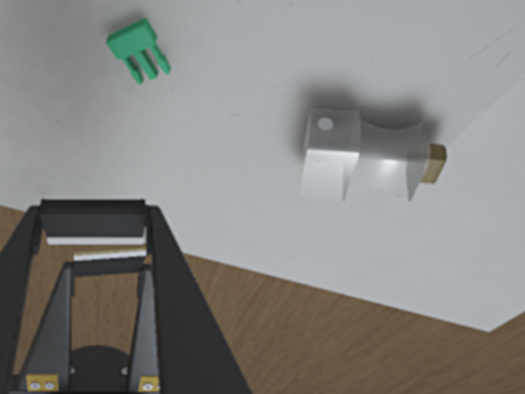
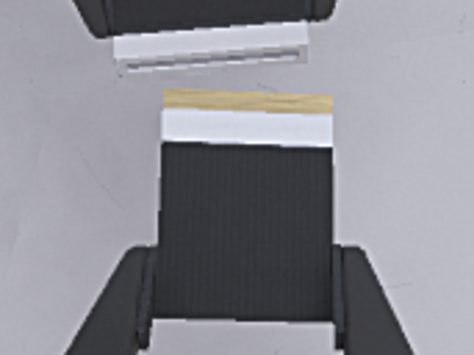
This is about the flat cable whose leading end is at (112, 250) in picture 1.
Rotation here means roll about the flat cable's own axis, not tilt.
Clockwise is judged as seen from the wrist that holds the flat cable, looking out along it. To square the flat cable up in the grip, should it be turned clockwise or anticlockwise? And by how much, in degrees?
6 deg anticlockwise
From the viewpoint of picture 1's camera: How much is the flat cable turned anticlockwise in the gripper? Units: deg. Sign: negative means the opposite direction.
6
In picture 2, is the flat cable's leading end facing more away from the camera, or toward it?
away
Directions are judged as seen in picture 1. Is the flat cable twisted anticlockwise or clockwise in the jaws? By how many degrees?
6 deg anticlockwise
